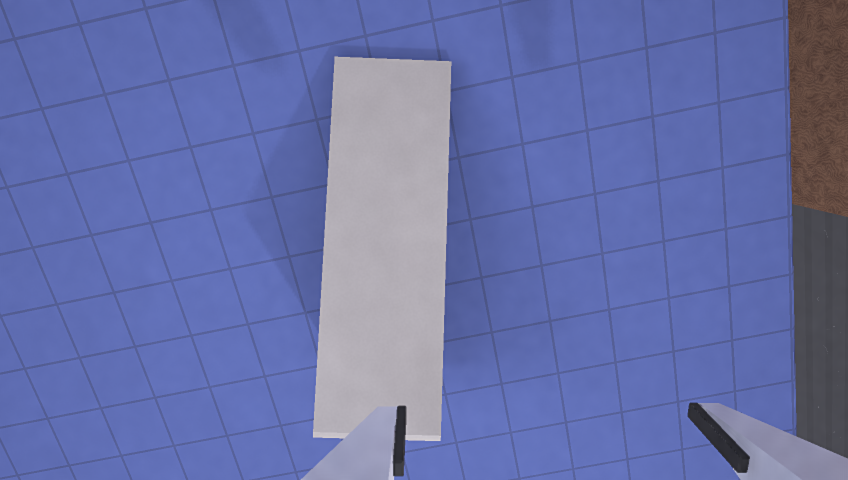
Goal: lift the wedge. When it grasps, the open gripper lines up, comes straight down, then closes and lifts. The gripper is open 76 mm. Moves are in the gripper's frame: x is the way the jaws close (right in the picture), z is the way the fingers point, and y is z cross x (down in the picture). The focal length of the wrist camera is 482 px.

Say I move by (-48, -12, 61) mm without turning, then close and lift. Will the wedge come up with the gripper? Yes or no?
Yes

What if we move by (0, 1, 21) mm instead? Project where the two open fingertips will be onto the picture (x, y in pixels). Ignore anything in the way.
(408, 375) and (650, 372)

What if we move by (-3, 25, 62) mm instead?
(404, 377) and (590, 375)

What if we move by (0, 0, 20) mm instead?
(408, 373) and (652, 371)

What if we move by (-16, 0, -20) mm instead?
(334, 464) and (664, 460)

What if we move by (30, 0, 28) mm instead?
(499, 359) and (731, 357)

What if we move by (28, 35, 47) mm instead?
(486, 419) and (683, 417)
